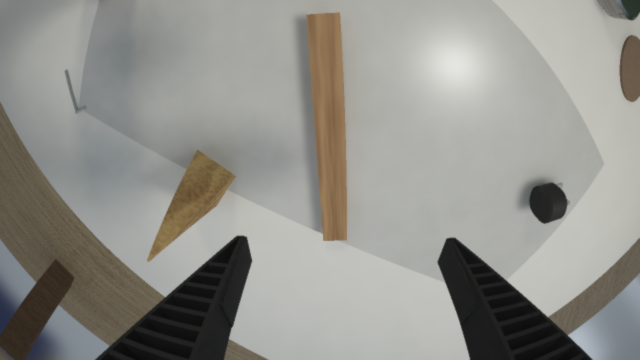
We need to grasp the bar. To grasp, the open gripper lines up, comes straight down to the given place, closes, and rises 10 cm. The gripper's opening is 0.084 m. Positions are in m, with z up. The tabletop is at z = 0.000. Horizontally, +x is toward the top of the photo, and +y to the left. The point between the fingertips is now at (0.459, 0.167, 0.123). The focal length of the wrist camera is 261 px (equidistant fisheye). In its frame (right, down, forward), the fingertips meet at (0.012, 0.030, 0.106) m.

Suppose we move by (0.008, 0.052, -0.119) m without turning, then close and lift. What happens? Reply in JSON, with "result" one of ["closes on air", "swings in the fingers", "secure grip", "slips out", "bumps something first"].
{"result": "bumps something first"}
